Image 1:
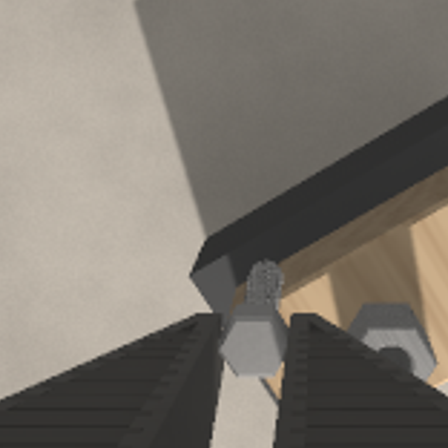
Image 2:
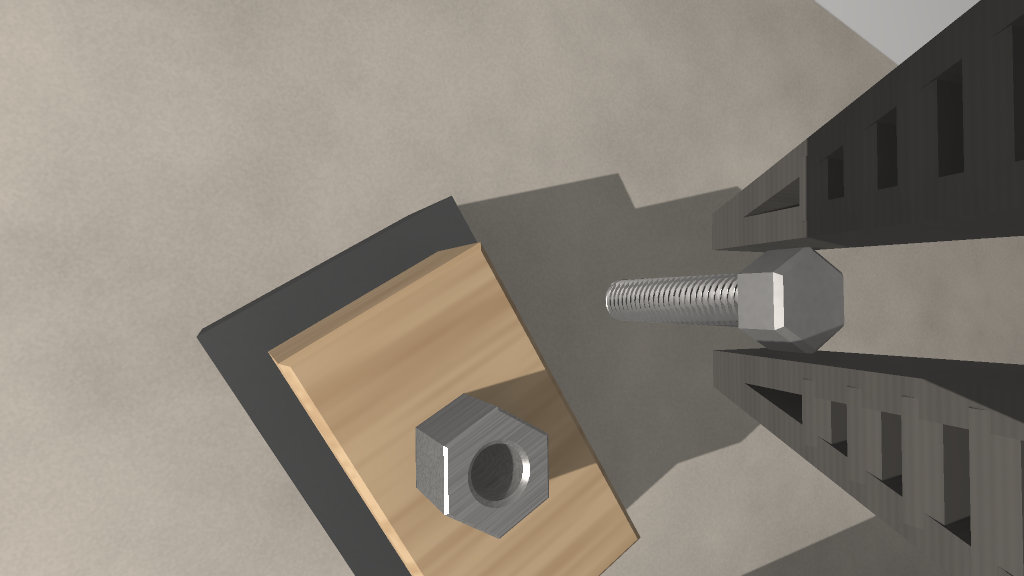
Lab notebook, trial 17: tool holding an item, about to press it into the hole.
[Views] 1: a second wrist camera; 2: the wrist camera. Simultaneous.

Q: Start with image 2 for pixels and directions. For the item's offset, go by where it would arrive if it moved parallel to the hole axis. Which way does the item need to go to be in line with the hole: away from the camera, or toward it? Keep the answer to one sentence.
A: It needs to go toward the camera.
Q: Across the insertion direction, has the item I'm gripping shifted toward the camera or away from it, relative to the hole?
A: It has shifted away from the camera.
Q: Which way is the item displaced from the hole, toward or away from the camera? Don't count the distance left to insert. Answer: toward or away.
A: away
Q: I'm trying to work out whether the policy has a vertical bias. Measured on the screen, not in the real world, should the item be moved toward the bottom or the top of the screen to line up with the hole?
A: Bottom
